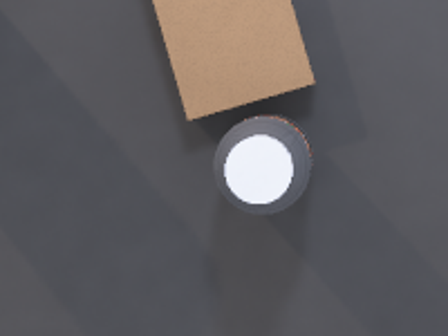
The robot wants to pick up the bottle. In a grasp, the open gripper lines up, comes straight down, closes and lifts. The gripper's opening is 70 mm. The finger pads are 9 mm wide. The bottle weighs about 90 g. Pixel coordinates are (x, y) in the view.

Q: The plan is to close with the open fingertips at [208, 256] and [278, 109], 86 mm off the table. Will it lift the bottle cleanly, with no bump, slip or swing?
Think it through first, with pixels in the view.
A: Way in: clear.
The fingers overlap it by 18 mm from their tips.
Width at the pads: 31 mm
Once gripped, the pads press on it head-on.
Weight: about 90 g
Center of mass: [265, 162], 4 mm horizontally from the middle of where it's gripped
The pads can hold that.
Answer: Yes
